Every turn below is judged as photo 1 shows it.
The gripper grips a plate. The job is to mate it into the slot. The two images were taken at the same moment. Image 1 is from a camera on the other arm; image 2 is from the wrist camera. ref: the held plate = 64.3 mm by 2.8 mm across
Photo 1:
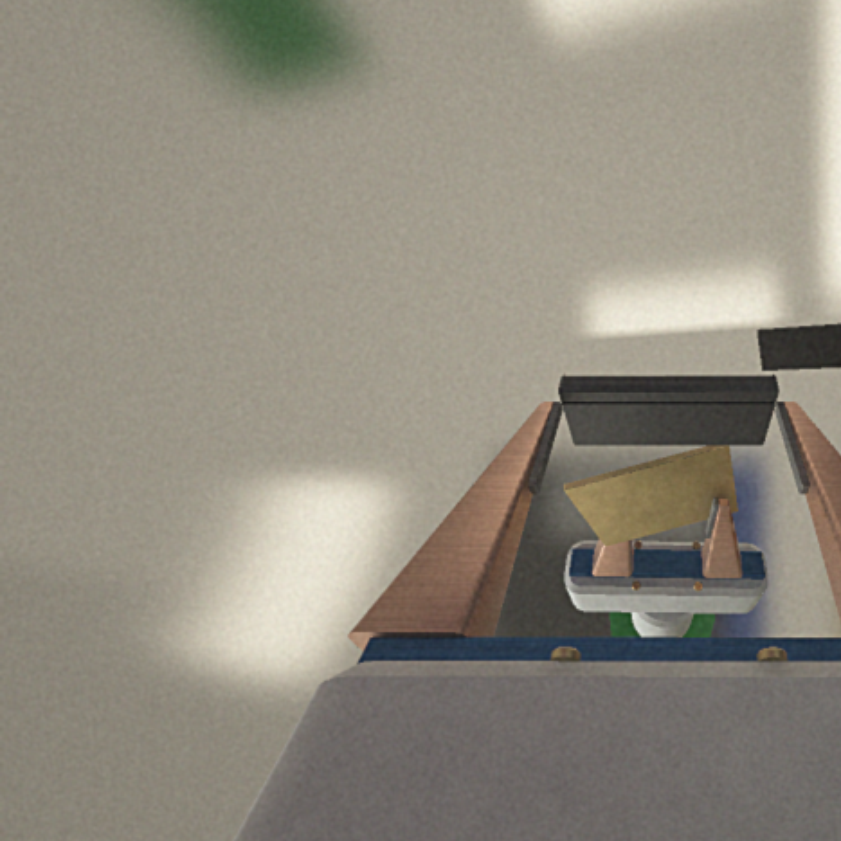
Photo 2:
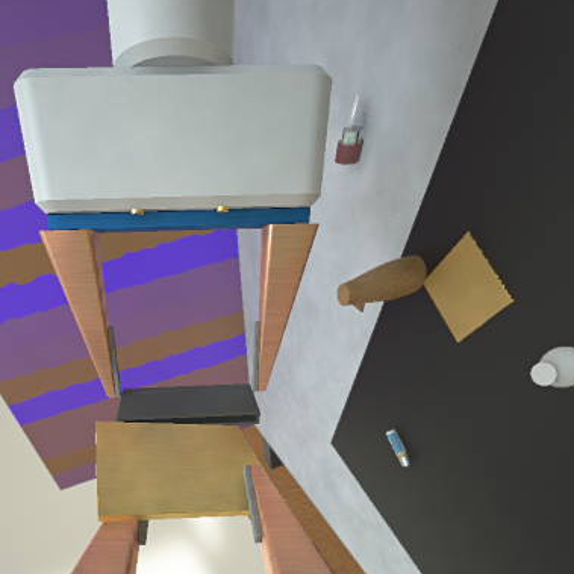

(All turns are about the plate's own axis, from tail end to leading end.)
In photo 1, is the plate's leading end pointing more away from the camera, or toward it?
toward
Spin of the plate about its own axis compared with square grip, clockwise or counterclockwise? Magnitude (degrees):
counterclockwise, 11°
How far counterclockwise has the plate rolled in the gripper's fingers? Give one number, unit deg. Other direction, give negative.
11
